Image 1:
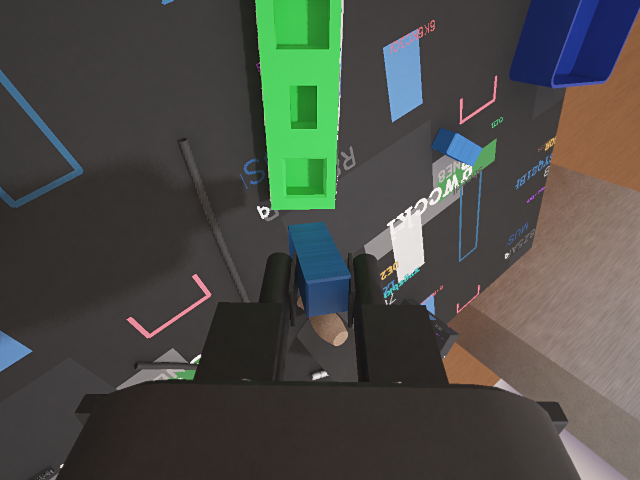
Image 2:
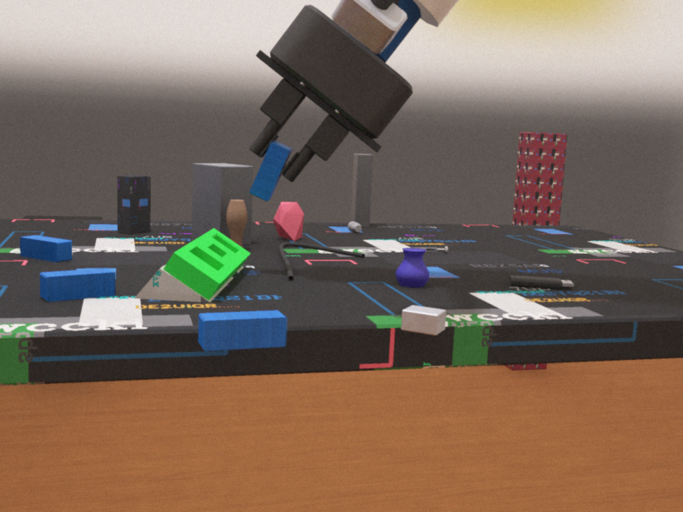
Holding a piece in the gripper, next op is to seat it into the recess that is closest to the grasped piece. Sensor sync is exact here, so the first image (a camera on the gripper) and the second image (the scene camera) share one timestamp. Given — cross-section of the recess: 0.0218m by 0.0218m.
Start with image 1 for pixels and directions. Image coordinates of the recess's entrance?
[304, 178]
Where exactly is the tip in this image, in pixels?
[306, 238]
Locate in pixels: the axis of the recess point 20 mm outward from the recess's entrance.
[305, 195]
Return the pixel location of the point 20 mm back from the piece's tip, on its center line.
[314, 260]
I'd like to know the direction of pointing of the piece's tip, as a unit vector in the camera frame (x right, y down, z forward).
[-0.21, -0.47, 0.85]
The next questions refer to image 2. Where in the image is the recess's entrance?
[226, 243]
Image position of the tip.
[259, 196]
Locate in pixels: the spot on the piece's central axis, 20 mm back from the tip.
[269, 174]
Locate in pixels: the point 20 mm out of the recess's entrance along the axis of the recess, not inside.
[240, 223]
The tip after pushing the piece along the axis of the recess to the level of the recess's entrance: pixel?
[228, 241]
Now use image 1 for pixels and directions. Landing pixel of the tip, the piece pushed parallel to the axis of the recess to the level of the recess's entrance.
[305, 193]
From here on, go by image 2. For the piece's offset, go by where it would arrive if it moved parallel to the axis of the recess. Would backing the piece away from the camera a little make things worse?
Yes
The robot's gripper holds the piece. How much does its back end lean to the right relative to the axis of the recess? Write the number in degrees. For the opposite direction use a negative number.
-10
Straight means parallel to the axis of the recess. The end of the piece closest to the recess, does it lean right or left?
It leans right.
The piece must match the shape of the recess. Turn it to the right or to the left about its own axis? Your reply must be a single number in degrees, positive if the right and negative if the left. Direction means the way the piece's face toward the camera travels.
0
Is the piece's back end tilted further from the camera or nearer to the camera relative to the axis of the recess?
Nearer
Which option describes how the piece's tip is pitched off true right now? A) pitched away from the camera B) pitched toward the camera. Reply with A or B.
A
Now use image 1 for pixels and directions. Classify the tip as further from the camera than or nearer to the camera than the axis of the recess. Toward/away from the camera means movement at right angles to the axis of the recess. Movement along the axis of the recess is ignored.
Further
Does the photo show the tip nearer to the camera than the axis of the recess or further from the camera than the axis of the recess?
Further
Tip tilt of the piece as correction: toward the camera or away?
As correction, the tip should be tilted 5° toward the camera.
